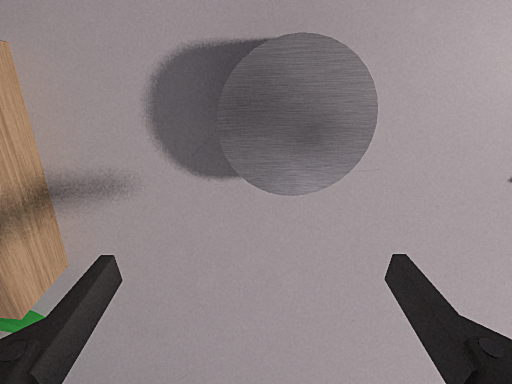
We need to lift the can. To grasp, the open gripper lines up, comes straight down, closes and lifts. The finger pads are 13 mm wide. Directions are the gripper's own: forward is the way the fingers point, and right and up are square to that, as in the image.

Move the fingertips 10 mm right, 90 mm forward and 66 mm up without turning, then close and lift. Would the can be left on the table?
Yes.

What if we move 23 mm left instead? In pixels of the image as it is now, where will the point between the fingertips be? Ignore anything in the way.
(191, 268)

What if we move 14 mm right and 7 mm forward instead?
(288, 254)
